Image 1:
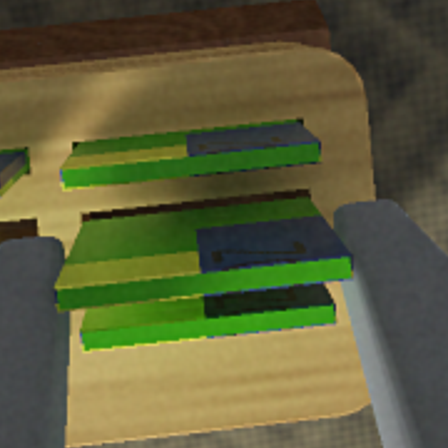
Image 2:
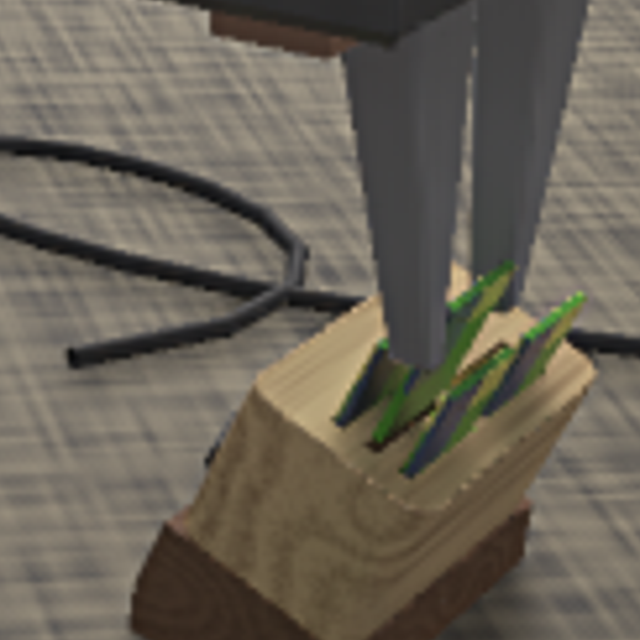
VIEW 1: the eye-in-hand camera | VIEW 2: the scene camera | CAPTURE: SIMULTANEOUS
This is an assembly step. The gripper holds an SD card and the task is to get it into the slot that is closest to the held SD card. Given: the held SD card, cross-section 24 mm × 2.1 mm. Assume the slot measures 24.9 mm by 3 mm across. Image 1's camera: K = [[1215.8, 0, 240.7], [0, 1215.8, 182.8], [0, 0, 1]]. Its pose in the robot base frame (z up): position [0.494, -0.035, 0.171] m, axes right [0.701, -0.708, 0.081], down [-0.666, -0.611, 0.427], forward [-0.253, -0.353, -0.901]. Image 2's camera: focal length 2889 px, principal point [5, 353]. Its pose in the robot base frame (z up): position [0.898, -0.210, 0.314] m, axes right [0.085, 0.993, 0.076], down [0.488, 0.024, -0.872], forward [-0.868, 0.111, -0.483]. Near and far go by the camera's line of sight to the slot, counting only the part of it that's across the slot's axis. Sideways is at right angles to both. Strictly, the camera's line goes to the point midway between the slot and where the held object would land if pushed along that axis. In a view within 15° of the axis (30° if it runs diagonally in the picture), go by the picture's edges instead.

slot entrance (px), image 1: [196, 214]
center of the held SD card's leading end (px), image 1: [197, 218]
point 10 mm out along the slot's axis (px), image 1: [198, 230]
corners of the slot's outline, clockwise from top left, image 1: [80, 213], [309, 188], [312, 215], [83, 240]
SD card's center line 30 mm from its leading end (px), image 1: [204, 278]
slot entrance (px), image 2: [403, 424]
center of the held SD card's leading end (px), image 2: [408, 415]
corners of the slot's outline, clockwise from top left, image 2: [363, 445], [429, 394], [442, 404], [376, 455]
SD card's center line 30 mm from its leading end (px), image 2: [476, 293]
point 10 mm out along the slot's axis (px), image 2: [425, 385]
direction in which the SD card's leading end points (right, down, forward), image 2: [-0.32, 0.73, 0.61]
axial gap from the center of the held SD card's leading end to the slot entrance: 2.3 mm
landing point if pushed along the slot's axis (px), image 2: [403, 424]
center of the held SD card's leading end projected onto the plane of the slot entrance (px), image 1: [197, 215]
